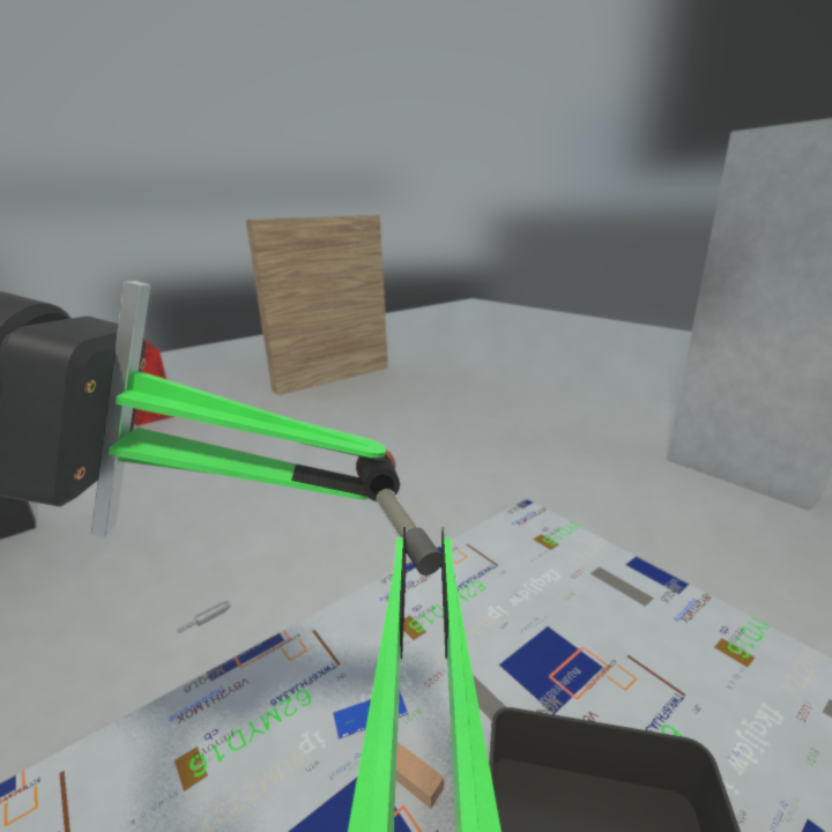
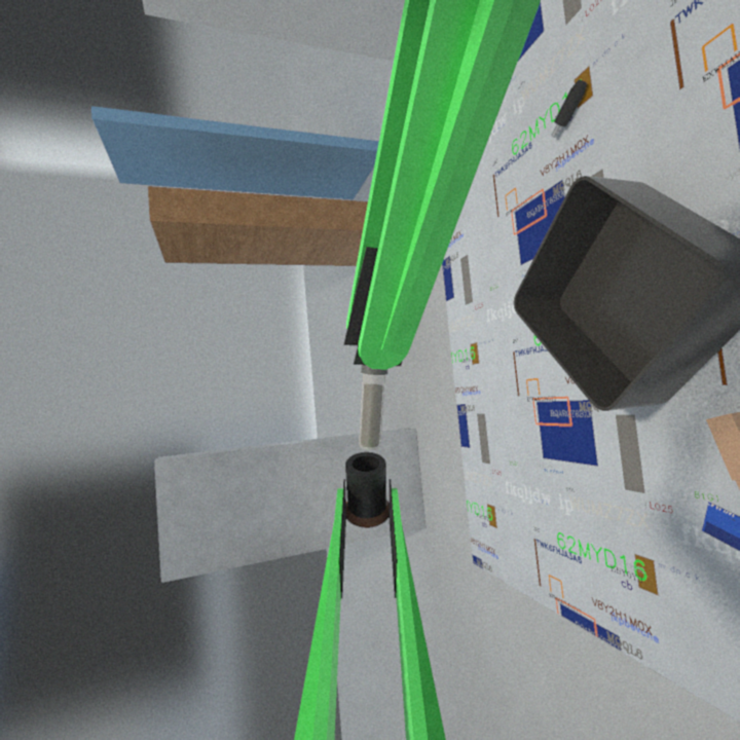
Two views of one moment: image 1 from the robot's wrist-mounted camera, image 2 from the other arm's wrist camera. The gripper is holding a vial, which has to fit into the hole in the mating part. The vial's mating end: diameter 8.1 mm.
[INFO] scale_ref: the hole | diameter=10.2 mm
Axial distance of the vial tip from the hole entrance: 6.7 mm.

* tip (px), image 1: (384, 496)
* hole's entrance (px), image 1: (382, 485)
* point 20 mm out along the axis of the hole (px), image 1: (389, 507)
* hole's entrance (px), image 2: (365, 463)
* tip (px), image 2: (369, 447)
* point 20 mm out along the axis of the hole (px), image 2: (363, 416)
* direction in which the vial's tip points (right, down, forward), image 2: [-0.06, 0.99, 0.13]
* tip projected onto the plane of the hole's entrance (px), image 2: (370, 462)
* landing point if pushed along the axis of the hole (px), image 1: (382, 489)
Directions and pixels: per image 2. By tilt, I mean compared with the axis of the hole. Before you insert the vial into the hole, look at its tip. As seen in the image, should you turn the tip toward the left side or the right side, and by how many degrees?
The right side, 5.3 degrees
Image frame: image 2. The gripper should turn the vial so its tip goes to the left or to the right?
So the tip goes to the right.
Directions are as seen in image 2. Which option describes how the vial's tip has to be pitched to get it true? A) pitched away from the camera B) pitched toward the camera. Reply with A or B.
A
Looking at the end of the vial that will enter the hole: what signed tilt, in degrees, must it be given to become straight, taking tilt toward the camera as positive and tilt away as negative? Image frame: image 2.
-15.7°
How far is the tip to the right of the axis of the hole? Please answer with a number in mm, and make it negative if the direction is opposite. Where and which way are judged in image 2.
+1.7
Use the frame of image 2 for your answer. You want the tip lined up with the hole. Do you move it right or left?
left
